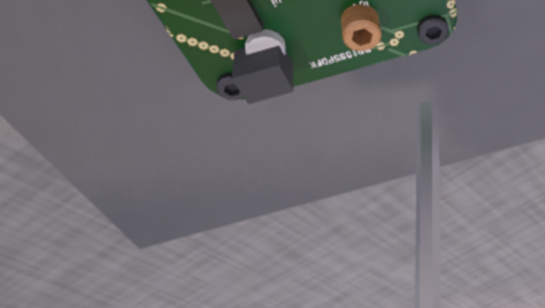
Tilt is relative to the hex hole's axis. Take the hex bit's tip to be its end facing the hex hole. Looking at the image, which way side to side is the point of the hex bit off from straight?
Right
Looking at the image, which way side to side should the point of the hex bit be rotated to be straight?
Left
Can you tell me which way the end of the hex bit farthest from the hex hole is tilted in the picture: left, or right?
Left
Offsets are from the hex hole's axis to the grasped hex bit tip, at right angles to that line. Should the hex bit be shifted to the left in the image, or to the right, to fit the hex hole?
It should be shifted to the left.
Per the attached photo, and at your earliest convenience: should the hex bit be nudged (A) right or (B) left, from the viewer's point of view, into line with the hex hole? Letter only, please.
B
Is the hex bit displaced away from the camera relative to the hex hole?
Yes
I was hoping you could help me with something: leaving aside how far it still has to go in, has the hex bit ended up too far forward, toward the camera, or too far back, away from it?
back
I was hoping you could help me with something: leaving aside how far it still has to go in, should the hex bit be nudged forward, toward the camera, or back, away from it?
forward
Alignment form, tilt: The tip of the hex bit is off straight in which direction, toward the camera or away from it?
The tip is off straight by 2.2° toward the camera.
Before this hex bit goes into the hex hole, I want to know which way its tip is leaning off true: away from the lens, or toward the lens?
Toward the lens
